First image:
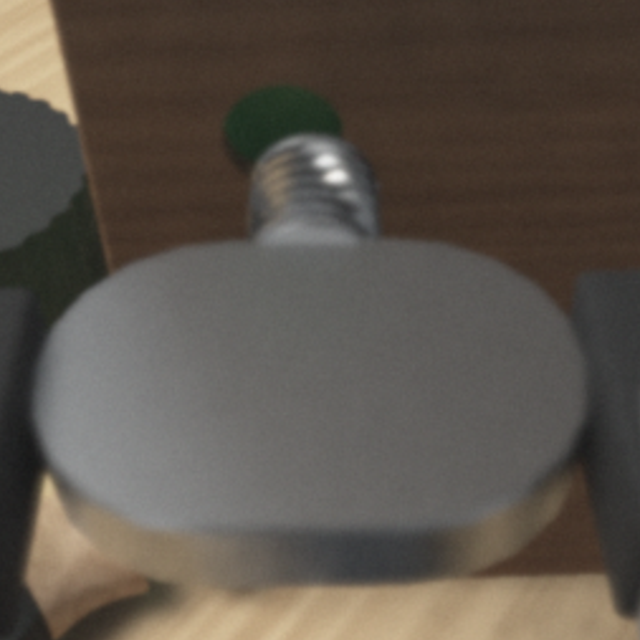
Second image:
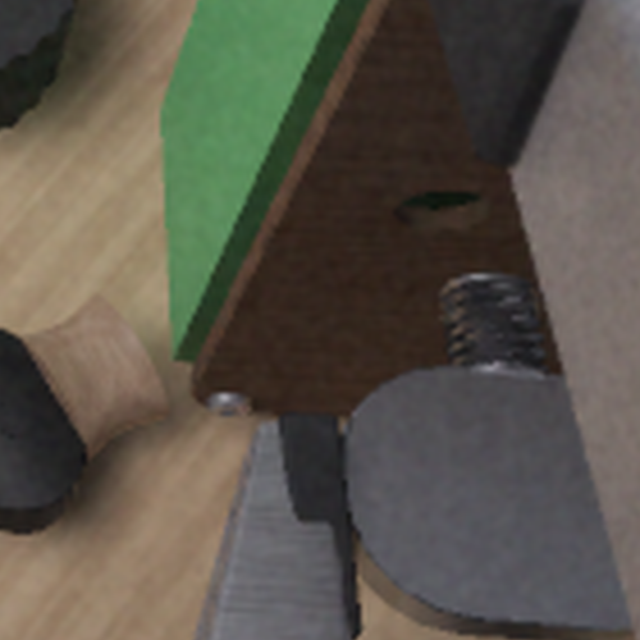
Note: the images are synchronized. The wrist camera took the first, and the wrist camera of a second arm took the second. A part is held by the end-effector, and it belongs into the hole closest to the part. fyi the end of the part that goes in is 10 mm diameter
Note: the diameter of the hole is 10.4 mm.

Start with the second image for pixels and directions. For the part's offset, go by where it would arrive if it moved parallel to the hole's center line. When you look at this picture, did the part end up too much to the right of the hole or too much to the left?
right

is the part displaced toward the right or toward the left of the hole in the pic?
toward the right

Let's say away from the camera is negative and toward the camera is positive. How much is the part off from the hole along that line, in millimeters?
+2 mm

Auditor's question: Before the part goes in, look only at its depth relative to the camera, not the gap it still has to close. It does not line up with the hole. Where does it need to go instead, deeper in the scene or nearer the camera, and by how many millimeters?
Deeper in the scene, 2 mm

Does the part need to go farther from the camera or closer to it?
Farther from the camera, by 2 mm.
